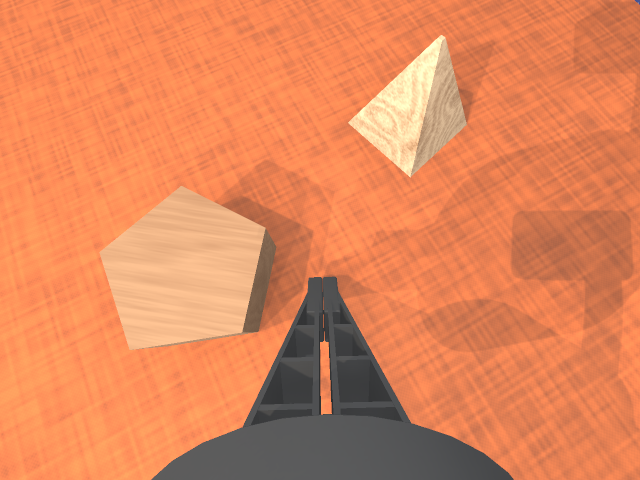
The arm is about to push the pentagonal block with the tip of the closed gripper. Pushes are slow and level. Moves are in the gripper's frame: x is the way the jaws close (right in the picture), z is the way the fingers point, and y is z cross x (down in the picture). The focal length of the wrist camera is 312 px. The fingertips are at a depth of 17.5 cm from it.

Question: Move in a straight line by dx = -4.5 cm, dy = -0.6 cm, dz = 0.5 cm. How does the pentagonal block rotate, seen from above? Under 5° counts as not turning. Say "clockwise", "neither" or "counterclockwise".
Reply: neither
